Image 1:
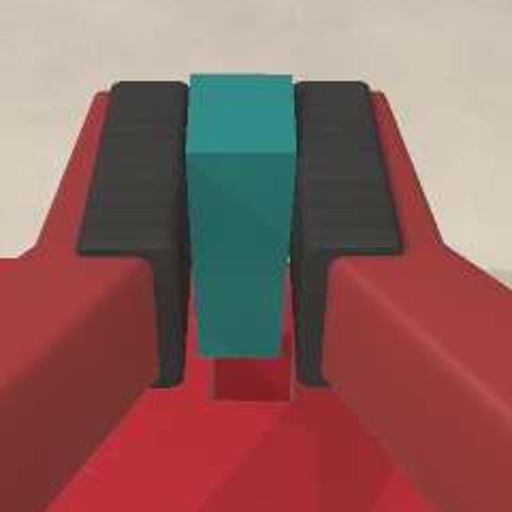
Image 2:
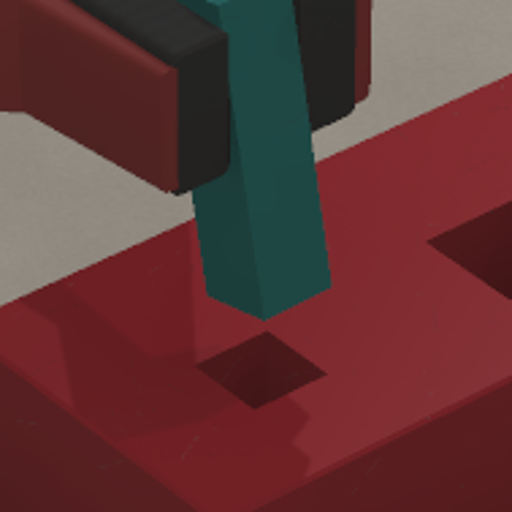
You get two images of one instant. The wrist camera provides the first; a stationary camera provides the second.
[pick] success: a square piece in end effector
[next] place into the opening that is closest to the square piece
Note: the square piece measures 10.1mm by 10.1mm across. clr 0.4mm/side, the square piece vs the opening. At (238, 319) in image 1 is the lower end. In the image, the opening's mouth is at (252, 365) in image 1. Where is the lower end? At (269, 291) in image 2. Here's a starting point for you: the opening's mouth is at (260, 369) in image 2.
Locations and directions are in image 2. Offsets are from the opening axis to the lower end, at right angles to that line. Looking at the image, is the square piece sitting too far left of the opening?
No

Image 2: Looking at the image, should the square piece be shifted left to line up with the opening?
Yes

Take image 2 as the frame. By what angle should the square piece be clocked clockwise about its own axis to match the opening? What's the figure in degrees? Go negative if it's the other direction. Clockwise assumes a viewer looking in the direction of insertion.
1

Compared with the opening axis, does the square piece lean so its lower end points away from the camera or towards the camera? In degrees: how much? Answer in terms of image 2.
8° towards

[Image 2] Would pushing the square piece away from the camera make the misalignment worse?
Yes

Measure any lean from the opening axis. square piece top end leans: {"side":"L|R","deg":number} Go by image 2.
{"side":"L","deg":8}

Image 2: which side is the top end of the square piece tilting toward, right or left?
left
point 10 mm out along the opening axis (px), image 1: (253, 313)
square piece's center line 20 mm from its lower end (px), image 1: (240, 225)
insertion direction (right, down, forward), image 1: [-0.01, 0.84, 0.55]
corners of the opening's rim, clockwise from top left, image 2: (193, 365), (267, 330), (328, 374), (254, 410)
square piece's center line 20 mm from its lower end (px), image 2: (246, 131)
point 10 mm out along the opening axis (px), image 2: (260, 298)
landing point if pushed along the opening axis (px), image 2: (269, 361)
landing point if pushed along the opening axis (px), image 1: (238, 369)

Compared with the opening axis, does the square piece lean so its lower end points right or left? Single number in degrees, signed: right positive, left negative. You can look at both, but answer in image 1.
-1

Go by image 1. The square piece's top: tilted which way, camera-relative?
Toward the camera.

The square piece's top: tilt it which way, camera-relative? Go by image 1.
Away from the camera.
